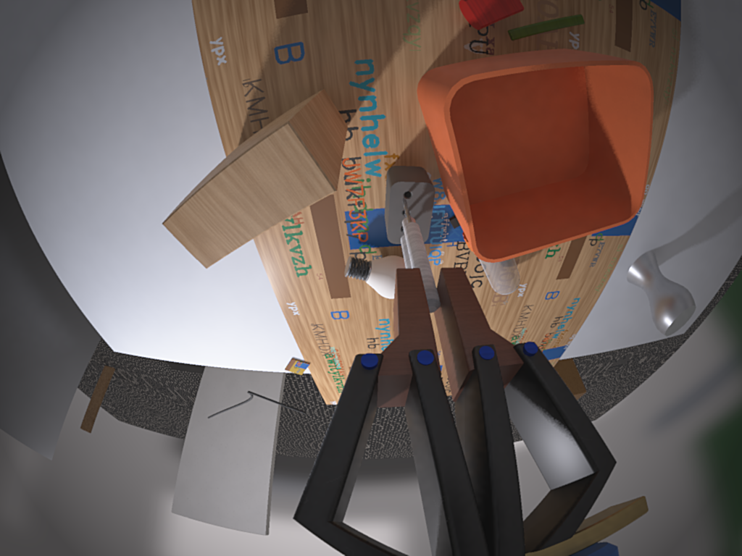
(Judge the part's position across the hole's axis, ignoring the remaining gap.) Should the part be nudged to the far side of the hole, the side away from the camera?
No

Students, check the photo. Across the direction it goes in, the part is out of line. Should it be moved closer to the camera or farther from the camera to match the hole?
Closer

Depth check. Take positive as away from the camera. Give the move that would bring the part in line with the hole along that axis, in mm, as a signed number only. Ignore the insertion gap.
-1.2

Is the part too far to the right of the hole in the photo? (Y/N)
N

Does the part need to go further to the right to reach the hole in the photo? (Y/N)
Y
